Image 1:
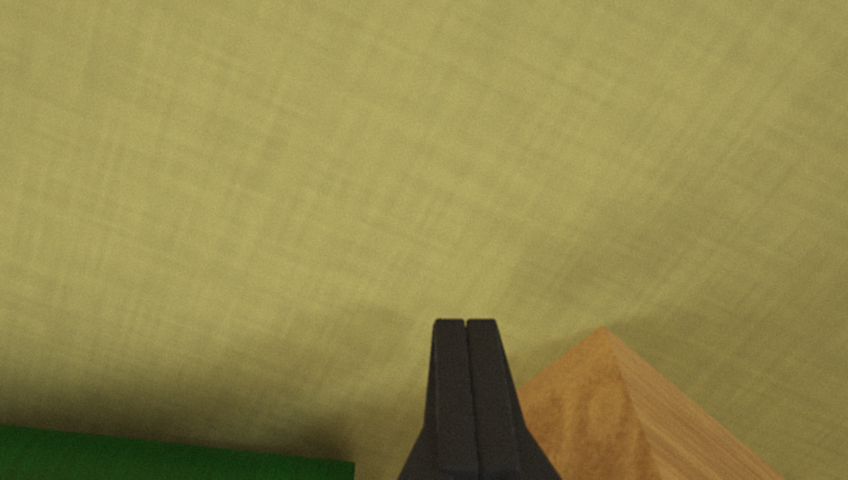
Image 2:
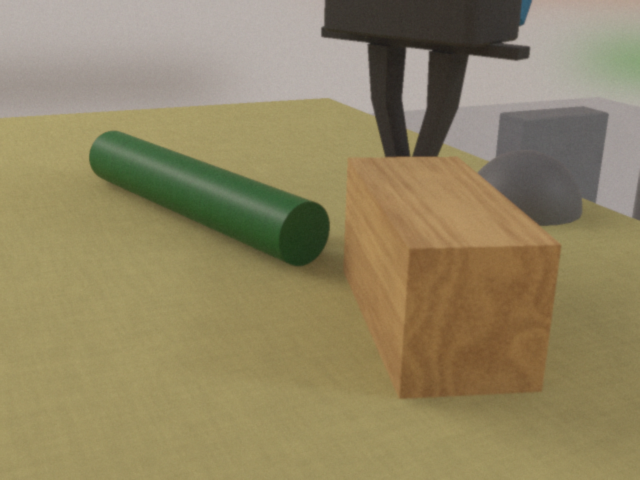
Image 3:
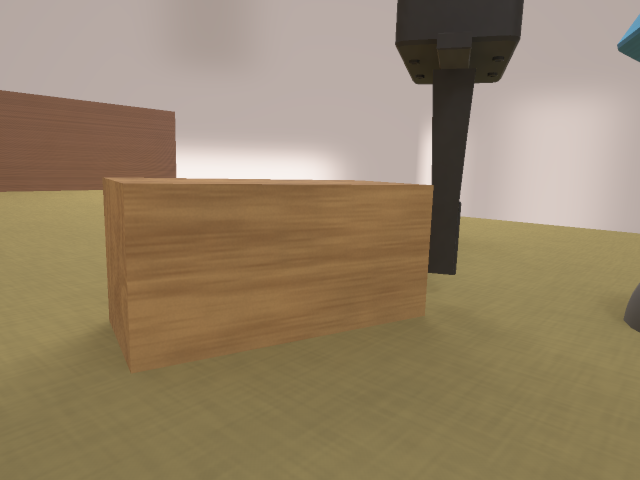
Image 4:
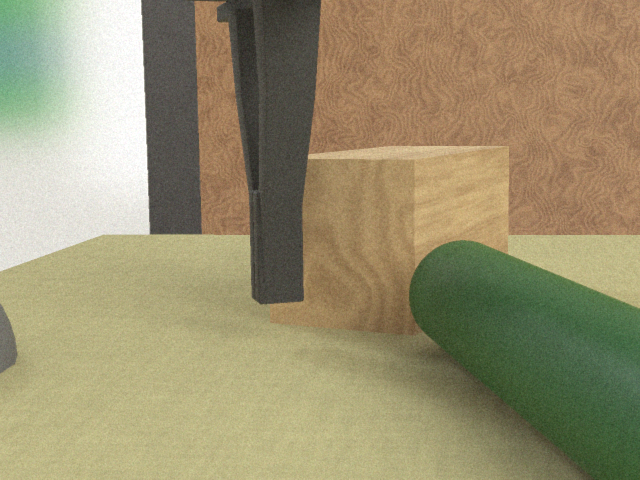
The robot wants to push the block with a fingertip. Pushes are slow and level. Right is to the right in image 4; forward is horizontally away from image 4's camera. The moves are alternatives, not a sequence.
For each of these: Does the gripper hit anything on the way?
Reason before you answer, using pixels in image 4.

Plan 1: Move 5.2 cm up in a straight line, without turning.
Path of the gripper's tip: [277, 299] to [274, 143]
Height above the table: 1.5 cm to 6.7 cm
Nothing is in the way.
Answer: No.

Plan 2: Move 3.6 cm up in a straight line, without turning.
Path of the gripper's tip: [277, 299] to [275, 191]
Height above the table: 1.5 cm to 5.1 cm
Nothing is in the way.
Answer: No.
